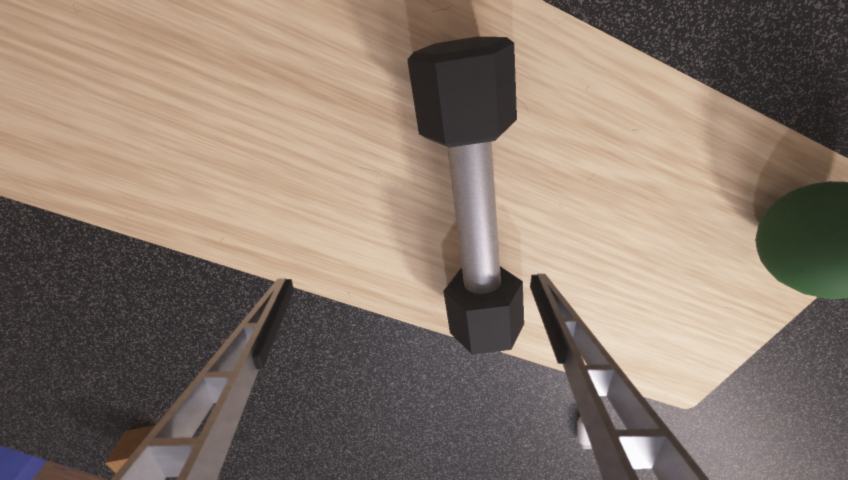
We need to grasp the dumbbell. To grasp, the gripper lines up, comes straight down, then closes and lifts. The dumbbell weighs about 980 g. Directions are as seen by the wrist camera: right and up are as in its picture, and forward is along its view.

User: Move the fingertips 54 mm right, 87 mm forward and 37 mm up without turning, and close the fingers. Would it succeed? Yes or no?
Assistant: Yes
